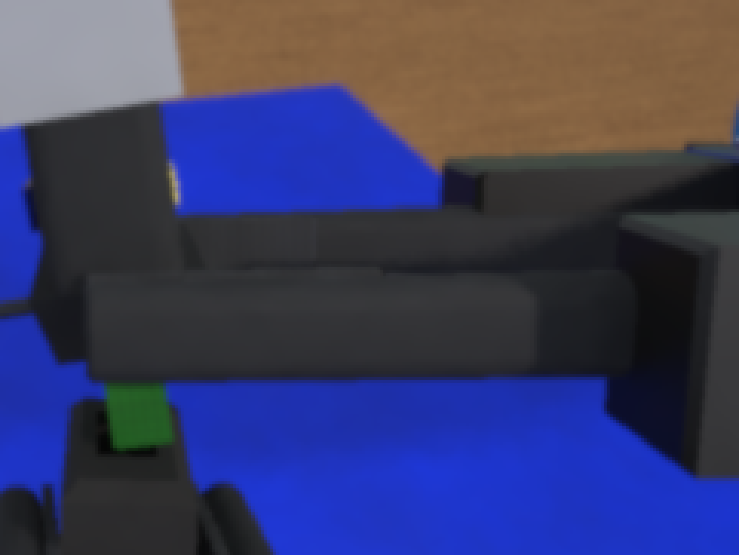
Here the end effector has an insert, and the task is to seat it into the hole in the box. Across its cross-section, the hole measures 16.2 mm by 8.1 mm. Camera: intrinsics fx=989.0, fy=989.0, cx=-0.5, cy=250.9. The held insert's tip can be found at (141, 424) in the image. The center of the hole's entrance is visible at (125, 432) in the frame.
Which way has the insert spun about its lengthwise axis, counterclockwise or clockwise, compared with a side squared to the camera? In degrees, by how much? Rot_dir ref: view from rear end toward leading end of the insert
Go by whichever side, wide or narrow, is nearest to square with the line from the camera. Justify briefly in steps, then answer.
Across its leading end, its midline runs from (115, 427) to (168, 420)
Square to the camera, that would run from (115, 428) to (168, 420)
So it's rolled about 1° clockwise
So: Clockwise, 1°
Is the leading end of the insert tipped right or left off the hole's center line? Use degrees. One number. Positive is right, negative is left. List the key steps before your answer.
Leading end at (141, 424)
50 mm back along its center line: (84, 65)
If it were straight, that would be at (147, 59)
The difference has a component of 63.4 px left
At about 7.76 px/mm, that's 63.4 / 7.76 = 8.2 mm
Its rear end leans asin(8.2 / 50) = 9° that way, so its leading end points right
So: 9
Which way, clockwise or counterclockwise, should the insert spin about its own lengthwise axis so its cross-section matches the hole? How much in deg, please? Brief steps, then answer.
Across its leading end, its midline runs from (115, 427) to (168, 420)
Matched to the hole, that would run from (115, 427) to (168, 421)
So it's rolled about 0°
So: 0°
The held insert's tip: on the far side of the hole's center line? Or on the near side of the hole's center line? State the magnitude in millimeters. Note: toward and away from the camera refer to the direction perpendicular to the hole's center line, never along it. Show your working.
Leading end at (141, 424), hole at (125, 432)
Gap along the axis ≈ 0.8 mm
Pushed straight in, it lands at (141, 430)
Its miss has a component of 3.1 px to the far side
Scale that way ≈ 2.7 px/mm
Offset = 3.1 / 2.7 = 1.1 mm
So: Far side, 1.1 mm
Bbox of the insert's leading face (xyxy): [114, 401, 172, 449]
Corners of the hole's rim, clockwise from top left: (96, 410), (152, 412), (158, 456), (95, 455)
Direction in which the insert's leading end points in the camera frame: [0.18, 0.97, 0.19]
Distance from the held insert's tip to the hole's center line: 2.5 mm
